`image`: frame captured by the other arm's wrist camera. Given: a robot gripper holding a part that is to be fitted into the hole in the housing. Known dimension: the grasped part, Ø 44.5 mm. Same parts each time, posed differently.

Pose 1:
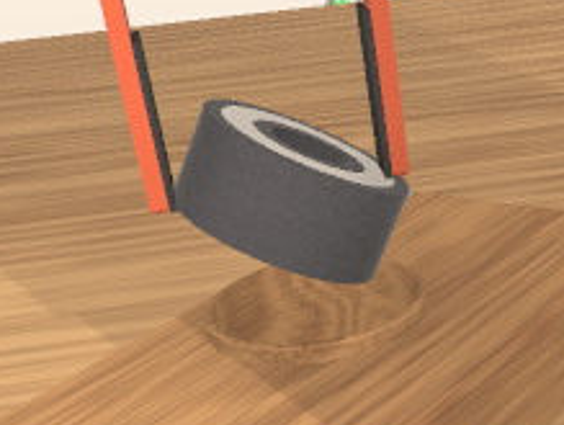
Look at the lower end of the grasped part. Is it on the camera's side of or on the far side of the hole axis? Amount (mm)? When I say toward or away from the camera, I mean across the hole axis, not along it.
Far side, 3.3 mm

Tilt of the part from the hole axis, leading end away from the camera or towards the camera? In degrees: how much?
Towards, 2.4 degrees
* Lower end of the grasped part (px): (275, 234)

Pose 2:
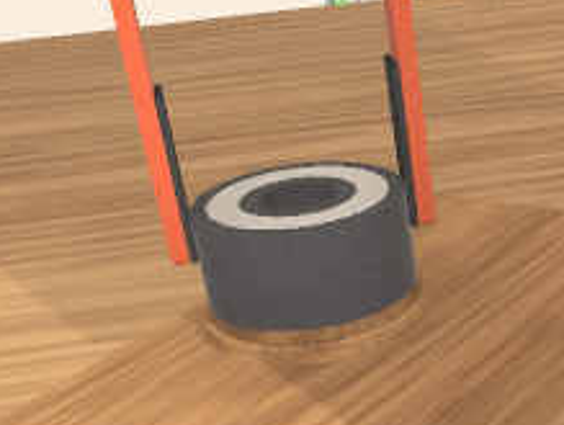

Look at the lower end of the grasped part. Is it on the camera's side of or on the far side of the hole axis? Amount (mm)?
0.0 mm

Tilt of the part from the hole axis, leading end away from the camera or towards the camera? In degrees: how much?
0.0 degrees
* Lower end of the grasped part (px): (313, 286)

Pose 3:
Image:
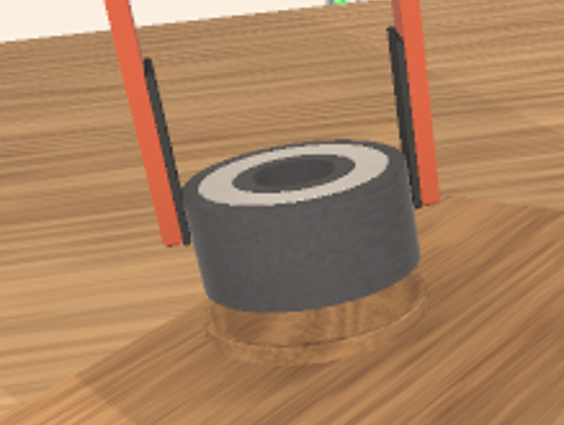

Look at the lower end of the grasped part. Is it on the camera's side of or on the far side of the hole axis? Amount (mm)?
Camera's side, 8.8 mm

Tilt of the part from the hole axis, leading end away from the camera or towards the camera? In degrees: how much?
Towards, 1.4 degrees
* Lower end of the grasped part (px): (313, 268)

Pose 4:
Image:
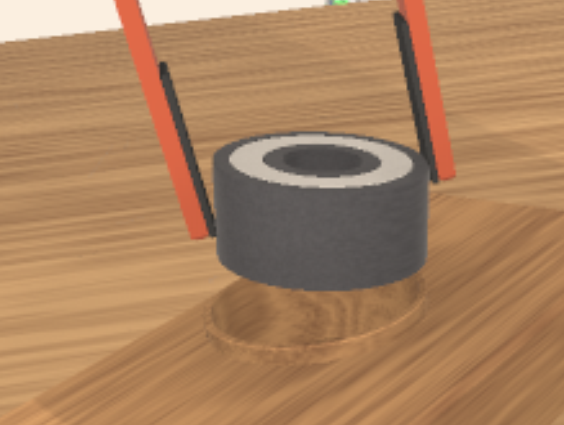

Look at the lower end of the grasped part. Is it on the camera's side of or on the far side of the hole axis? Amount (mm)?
Far side, 3.7 mm

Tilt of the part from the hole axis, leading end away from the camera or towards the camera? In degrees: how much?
Towards, 0.4 degrees
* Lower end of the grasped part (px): (323, 252)

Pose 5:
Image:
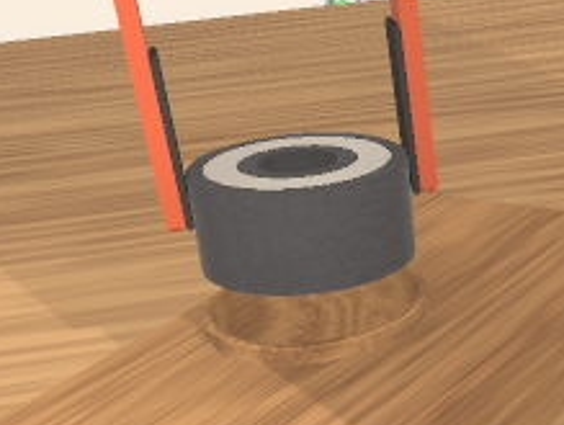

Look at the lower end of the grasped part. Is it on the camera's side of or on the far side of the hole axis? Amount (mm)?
Camera's side, 2.4 mm

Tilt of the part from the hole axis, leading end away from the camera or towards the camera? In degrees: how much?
Towards, 1.7 degrees
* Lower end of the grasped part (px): (309, 255)

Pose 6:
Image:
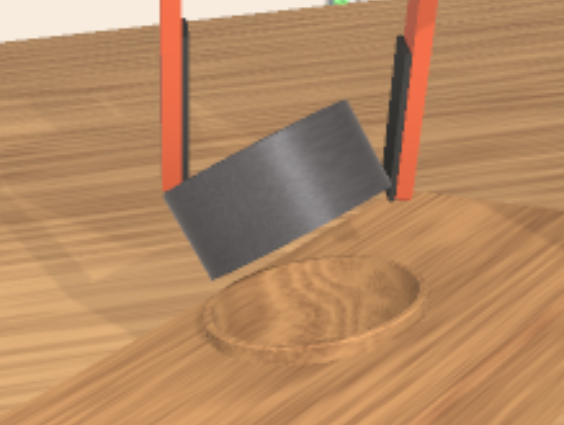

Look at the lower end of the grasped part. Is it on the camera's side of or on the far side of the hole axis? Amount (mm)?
Far side, 11.5 mm

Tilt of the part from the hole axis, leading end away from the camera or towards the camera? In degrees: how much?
Towards, 17.7 degrees
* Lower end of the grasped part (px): (302, 231)

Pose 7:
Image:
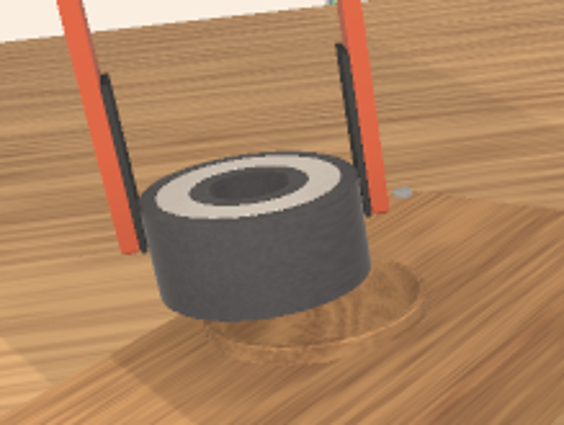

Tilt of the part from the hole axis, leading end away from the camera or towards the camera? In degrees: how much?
0.0 degrees
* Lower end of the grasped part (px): (266, 276)

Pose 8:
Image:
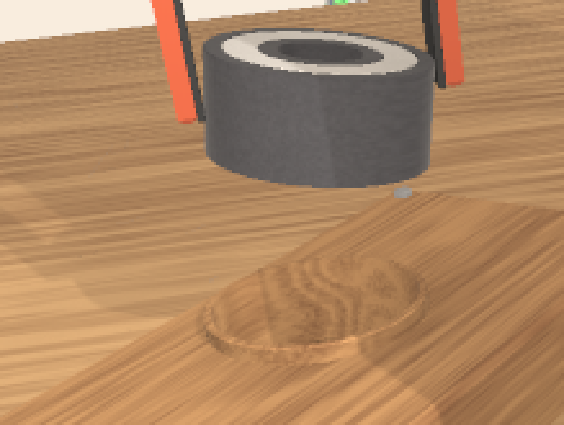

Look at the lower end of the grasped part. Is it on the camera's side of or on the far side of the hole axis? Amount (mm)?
Camera's side, 2.5 mm

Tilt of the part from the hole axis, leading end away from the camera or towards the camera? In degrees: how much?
Towards, 0.4 degrees
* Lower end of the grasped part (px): (319, 154)
